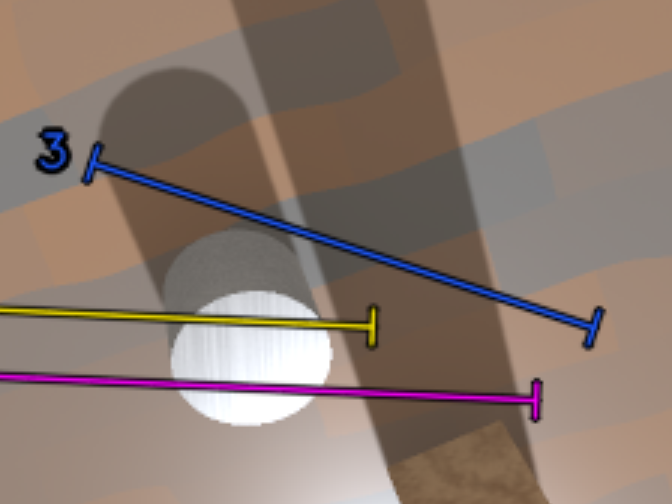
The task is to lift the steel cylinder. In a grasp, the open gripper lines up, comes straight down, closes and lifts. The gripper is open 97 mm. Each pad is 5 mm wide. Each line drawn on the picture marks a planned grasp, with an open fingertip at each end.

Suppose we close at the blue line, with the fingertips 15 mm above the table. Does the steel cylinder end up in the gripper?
No.
